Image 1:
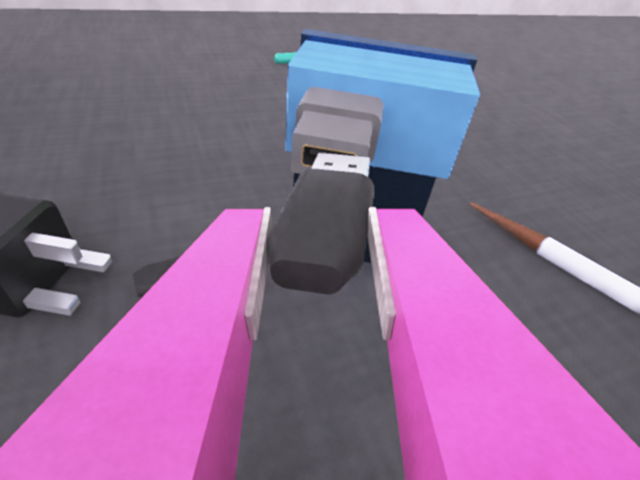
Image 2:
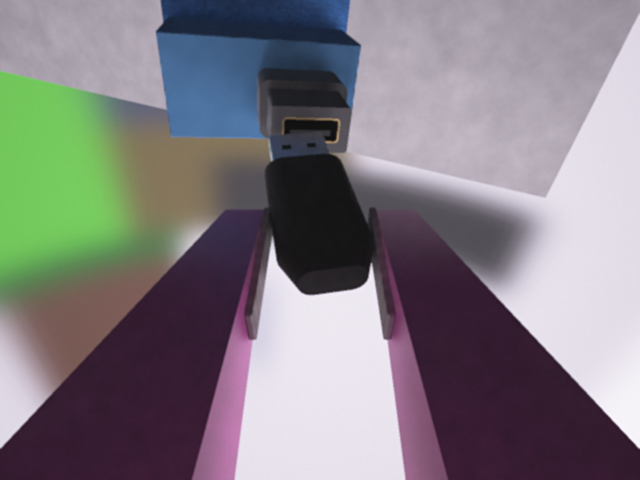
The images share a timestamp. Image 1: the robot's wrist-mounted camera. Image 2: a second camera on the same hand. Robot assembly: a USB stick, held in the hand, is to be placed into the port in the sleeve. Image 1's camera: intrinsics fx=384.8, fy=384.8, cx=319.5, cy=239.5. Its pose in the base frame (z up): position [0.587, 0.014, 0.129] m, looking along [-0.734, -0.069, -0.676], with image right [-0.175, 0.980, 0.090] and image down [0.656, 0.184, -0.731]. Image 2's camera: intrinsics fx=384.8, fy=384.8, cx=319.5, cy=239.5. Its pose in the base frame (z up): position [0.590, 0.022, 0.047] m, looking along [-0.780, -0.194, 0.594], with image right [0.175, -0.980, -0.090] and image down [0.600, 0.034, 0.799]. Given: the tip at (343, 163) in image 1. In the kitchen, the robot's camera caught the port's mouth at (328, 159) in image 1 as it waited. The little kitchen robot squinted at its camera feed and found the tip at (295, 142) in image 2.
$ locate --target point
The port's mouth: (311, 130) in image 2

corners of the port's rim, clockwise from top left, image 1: (303, 145), (355, 154), (352, 172), (302, 164)
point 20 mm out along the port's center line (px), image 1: (312, 208)
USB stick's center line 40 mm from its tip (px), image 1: (307, 272)
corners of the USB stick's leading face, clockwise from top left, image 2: (268, 135), (321, 131), (321, 148), (269, 153)
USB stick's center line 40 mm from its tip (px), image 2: (332, 274)
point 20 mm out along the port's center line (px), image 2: (327, 170)
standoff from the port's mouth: 3.3 mm
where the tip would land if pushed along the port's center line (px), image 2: (293, 136)
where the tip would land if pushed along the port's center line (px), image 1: (345, 156)
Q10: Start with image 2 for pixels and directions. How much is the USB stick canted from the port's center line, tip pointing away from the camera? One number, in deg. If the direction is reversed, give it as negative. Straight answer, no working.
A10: -6
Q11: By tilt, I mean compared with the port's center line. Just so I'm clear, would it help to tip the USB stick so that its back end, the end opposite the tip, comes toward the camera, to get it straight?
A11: Yes
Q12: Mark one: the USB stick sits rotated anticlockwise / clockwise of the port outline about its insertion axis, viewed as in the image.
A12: anticlockwise
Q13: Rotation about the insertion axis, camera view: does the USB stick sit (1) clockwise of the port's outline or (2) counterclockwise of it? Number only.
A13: 2
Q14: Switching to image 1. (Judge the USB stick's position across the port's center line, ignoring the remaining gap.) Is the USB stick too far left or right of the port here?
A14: right
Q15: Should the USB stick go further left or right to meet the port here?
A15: left
